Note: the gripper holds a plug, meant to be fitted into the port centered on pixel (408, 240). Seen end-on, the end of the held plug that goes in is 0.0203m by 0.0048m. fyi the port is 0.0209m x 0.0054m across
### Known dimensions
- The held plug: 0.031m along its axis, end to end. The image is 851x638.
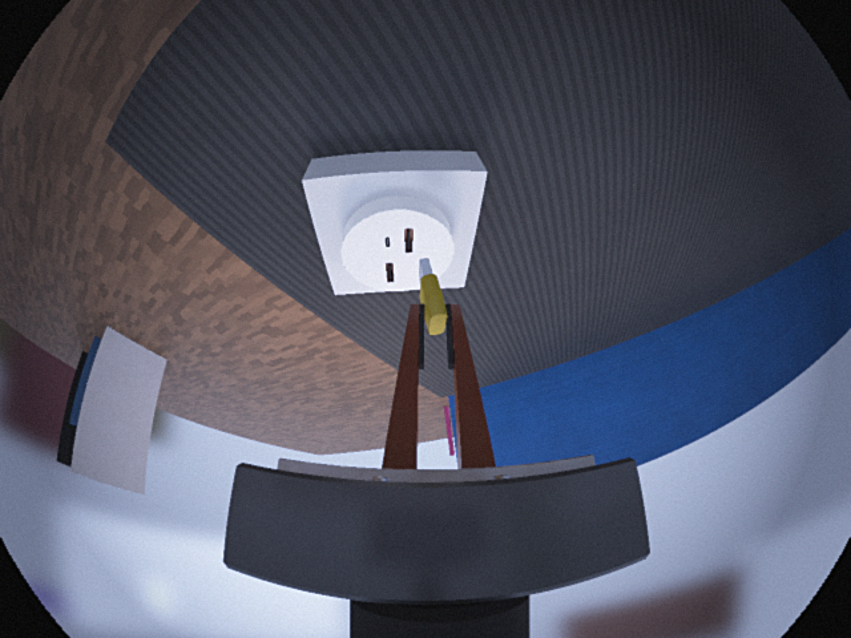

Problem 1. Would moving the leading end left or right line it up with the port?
left
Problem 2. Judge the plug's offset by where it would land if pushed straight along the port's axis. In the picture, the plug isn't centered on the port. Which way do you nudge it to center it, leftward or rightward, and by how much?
Leftward, 6.4 mm
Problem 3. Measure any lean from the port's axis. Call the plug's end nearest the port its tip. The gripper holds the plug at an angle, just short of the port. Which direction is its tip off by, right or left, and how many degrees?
Left, 6 degrees
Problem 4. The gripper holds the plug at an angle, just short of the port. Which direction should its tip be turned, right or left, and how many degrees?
Right, 6 degrees
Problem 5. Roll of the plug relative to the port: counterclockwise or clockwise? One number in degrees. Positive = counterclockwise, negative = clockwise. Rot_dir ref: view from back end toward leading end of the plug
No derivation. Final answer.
2
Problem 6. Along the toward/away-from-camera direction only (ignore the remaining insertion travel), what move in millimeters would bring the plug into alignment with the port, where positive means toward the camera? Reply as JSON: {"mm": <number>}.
{"mm": -14.7}
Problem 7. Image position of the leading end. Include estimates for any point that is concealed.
(423, 270)
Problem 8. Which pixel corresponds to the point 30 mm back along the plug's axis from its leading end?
(437, 323)
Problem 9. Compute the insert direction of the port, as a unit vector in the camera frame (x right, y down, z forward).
[-0.10, -0.83, 0.55]
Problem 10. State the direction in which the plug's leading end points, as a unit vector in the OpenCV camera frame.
[-0.21, -0.88, 0.43]
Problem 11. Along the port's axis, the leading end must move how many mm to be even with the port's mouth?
40.0 mm
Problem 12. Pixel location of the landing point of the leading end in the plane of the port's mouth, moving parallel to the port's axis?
(417, 221)
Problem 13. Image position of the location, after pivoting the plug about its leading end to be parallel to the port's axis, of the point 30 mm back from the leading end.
(430, 319)
